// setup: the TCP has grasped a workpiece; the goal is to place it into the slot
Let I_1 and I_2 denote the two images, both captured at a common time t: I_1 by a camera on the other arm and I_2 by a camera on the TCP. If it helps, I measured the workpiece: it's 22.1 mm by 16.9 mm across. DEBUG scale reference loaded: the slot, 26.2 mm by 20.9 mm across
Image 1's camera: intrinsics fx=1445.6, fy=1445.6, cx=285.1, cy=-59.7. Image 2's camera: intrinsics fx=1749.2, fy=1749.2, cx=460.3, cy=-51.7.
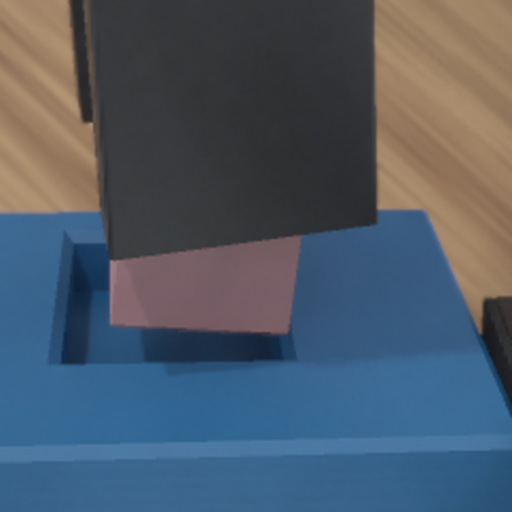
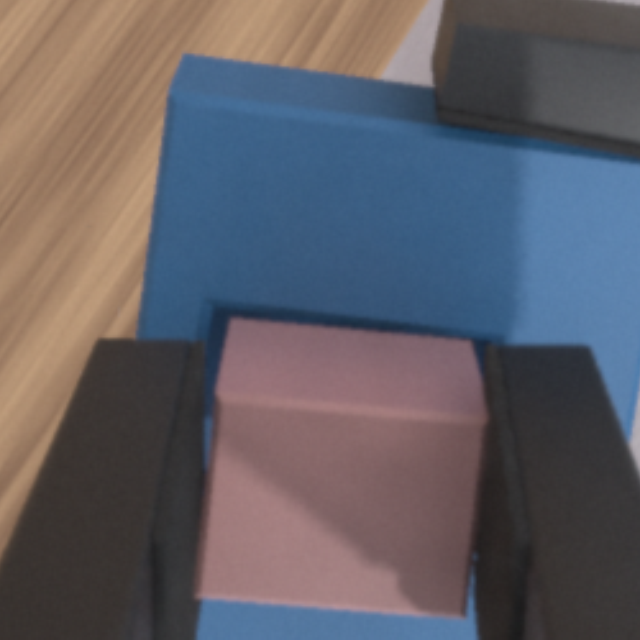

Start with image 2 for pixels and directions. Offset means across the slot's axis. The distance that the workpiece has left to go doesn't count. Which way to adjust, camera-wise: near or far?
Far.

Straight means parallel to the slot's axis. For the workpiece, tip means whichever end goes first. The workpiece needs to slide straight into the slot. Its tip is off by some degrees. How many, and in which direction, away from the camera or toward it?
5 degrees, away from the camera.

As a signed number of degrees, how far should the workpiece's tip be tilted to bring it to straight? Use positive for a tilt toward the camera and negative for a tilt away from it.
+5°

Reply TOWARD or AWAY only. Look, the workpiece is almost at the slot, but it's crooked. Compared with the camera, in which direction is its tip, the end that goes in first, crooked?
AWAY

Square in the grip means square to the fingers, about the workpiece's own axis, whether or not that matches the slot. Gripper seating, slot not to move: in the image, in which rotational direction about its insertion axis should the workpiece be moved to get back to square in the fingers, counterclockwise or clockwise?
Counterclockwise

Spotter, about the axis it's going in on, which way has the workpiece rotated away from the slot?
Counterclockwise

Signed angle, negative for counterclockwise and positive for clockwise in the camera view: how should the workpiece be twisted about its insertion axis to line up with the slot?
2°
